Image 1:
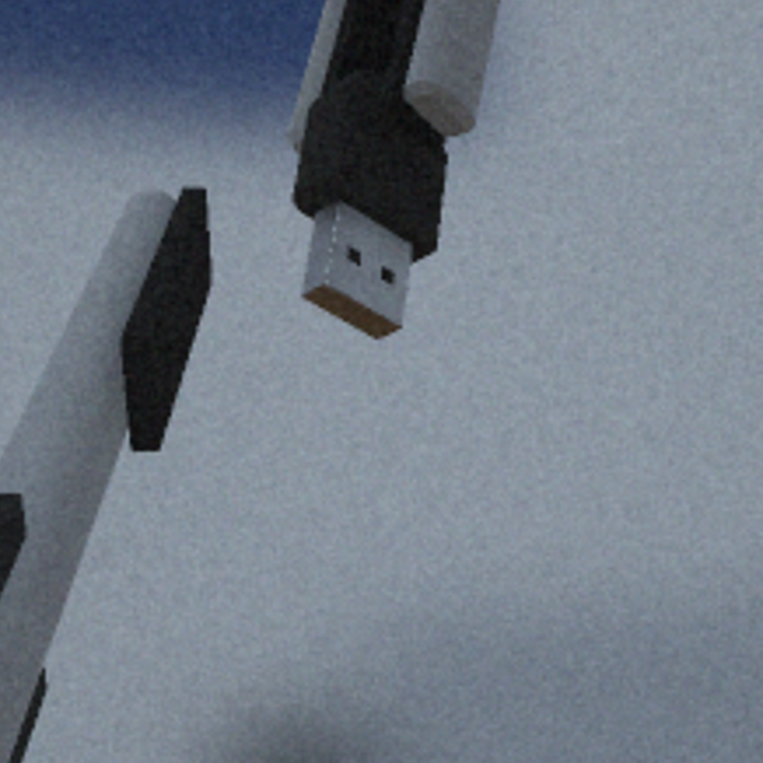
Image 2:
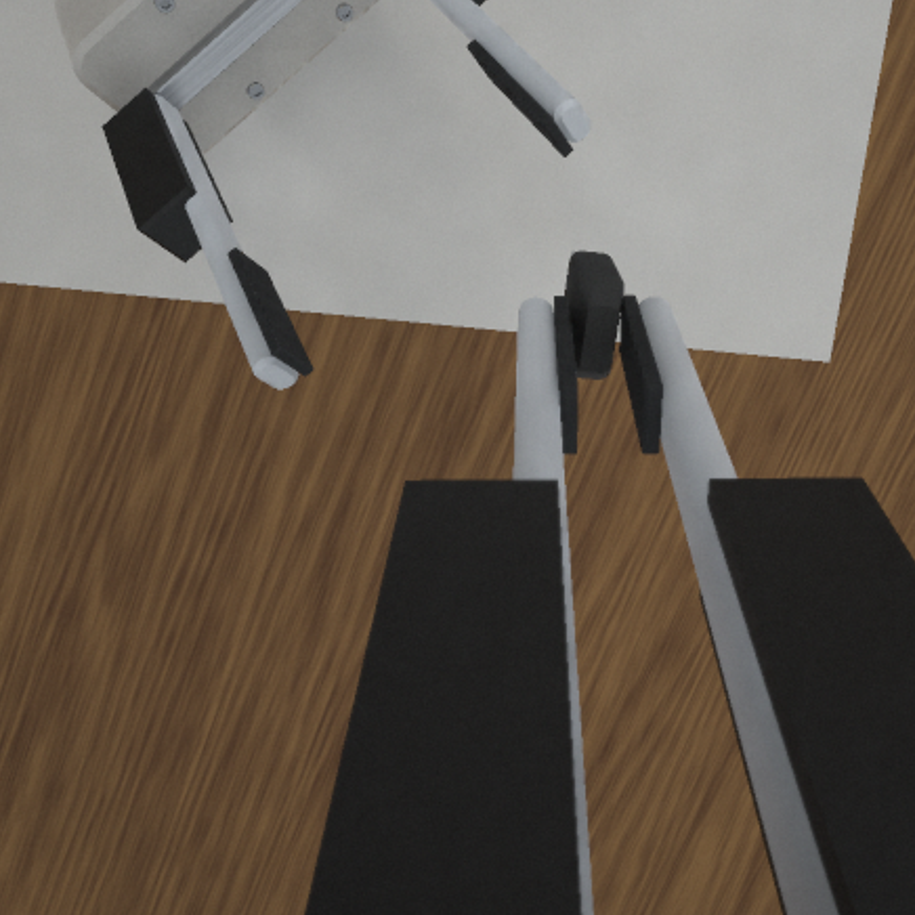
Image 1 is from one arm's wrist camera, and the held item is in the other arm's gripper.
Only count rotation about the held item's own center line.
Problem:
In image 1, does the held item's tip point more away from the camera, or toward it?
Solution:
Toward

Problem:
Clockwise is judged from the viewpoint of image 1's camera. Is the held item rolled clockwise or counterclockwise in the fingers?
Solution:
Counterclockwise
